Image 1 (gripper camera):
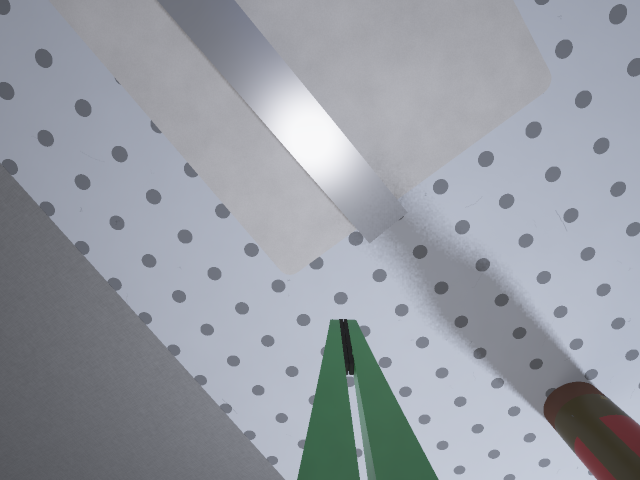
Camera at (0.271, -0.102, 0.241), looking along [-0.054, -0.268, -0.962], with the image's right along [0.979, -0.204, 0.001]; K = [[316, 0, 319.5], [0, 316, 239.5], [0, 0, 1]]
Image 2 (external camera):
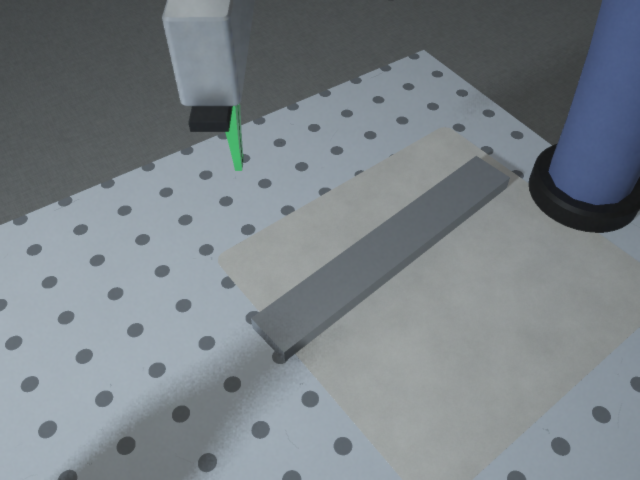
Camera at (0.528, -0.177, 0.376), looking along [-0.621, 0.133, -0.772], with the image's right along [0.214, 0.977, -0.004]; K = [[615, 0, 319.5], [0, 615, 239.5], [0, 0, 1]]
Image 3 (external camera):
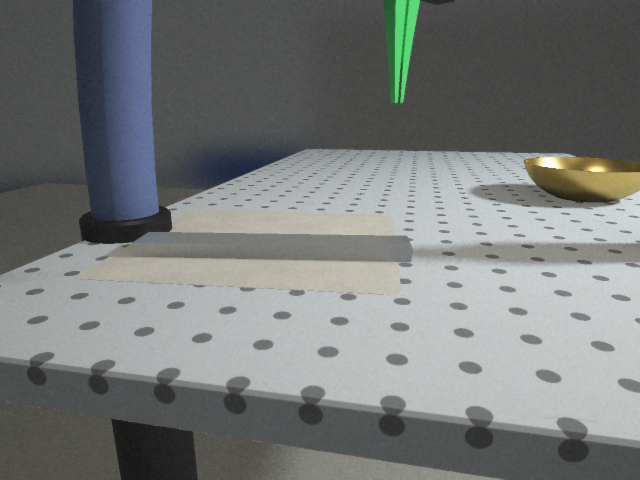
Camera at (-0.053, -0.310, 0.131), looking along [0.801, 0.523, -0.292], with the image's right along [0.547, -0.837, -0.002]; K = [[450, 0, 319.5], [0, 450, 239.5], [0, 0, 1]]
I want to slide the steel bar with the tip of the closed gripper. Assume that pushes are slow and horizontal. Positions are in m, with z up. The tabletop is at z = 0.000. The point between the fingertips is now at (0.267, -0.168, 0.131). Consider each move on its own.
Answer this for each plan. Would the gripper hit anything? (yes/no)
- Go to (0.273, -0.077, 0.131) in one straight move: no
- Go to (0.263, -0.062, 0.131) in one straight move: no
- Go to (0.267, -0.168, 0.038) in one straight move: no
